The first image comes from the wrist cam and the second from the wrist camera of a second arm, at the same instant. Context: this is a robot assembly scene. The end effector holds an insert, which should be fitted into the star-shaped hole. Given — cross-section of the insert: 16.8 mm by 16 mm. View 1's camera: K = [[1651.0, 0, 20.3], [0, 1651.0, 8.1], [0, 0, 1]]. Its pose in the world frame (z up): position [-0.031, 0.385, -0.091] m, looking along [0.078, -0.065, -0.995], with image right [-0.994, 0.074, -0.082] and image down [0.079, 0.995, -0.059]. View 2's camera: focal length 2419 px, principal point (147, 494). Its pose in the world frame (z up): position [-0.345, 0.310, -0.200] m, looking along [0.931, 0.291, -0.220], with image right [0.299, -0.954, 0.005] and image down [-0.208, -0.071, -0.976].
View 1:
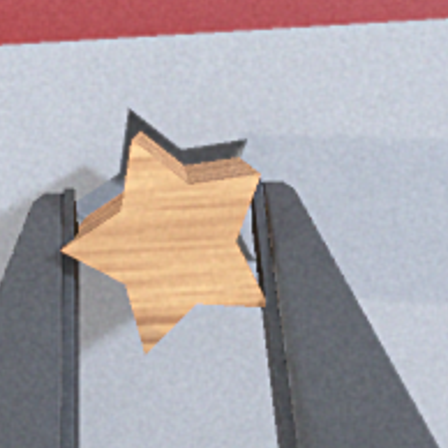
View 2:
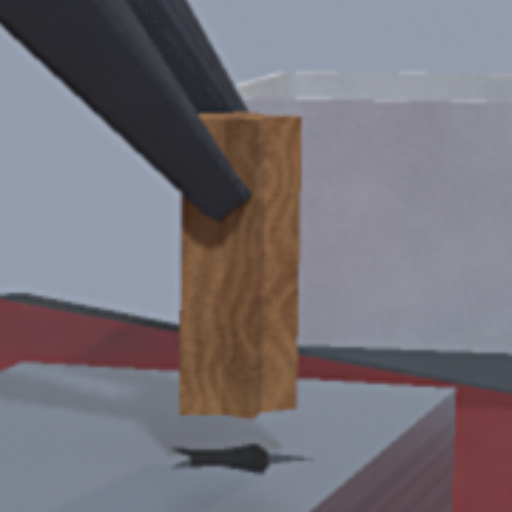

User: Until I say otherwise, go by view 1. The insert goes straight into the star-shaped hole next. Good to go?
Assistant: Yes. It's lined up and straight, so guide it straight in.
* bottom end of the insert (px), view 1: (172, 212)
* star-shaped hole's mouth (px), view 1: (166, 204)
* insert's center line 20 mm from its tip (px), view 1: (172, 226)
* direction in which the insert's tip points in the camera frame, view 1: [0.09, 0.06, 0.99]
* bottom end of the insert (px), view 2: (231, 408)
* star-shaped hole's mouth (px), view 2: (234, 458)
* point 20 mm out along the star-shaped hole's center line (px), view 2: (236, 313)
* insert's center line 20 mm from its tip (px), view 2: (233, 262)
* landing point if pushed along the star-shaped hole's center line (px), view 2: (231, 458)
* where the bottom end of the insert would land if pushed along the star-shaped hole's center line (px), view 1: (171, 207)
